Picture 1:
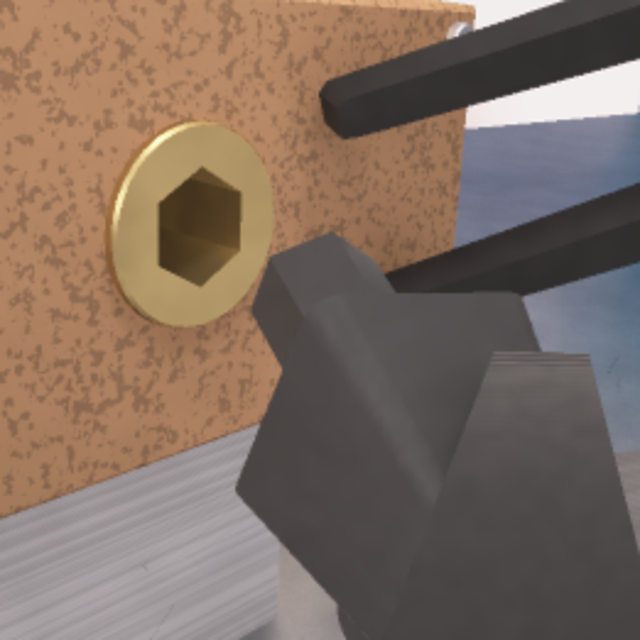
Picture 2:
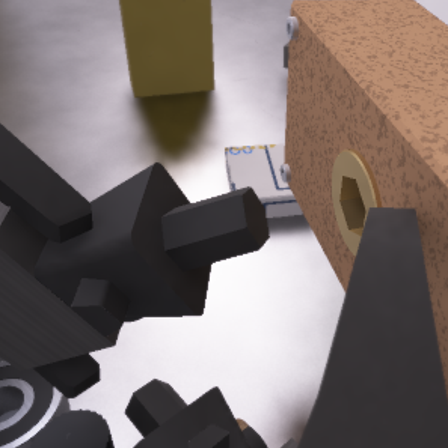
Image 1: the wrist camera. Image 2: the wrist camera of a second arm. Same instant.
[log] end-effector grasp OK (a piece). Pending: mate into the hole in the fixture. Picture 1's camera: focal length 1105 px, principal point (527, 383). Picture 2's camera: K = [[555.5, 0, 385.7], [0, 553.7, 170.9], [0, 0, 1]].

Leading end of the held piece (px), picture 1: (311, 281)
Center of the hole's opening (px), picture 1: (201, 228)
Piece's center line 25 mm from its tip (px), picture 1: (410, 446)
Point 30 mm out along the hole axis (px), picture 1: (396, 285)
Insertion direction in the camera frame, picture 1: [-0.84, -0.27, 0.46]
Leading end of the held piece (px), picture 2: (256, 217)
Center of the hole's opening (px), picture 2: (352, 205)
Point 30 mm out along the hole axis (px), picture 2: (216, 232)
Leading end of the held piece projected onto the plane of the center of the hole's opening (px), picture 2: (345, 200)
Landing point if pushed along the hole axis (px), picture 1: (178, 240)

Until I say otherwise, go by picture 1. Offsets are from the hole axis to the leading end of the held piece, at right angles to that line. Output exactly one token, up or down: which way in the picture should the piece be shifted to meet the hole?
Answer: up

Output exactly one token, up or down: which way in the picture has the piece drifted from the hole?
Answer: down

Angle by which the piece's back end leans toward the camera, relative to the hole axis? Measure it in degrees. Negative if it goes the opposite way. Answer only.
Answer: 11

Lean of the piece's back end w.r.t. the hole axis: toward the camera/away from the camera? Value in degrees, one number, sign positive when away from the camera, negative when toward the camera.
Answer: -11

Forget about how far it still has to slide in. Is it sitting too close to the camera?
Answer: Yes

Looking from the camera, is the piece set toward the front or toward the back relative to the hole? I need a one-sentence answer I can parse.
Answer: It is set toward the front.

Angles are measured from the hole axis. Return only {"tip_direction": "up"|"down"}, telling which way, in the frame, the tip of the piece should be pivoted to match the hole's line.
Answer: {"tip_direction": "down"}

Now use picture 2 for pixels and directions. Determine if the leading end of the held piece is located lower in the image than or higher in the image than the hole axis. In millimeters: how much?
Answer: Higher, 2 mm

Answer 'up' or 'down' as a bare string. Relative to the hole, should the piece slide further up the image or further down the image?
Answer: down
